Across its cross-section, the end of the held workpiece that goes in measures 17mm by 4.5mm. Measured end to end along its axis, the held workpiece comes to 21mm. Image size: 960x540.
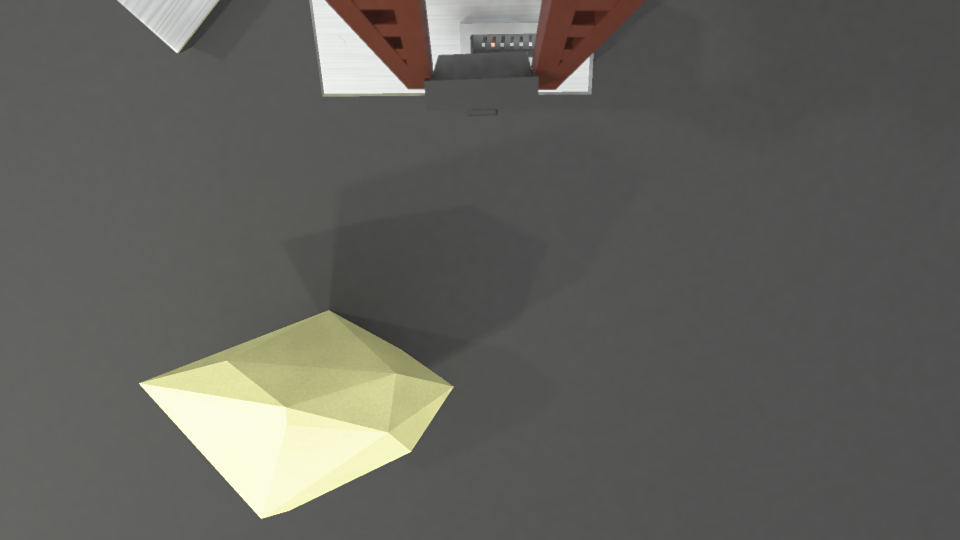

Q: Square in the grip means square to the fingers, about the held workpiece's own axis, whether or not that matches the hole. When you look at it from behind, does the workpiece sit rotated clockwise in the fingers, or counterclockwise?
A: counterclockwise

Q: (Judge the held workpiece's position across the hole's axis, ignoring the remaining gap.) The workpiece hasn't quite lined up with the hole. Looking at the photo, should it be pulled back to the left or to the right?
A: It should be pulled back to the right.

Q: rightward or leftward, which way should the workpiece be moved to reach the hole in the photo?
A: rightward

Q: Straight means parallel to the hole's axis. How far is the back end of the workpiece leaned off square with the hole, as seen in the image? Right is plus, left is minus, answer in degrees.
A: 3°

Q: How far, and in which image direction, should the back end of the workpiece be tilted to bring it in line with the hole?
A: 3° to the left

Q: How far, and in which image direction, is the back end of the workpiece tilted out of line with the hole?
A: 3° to the right
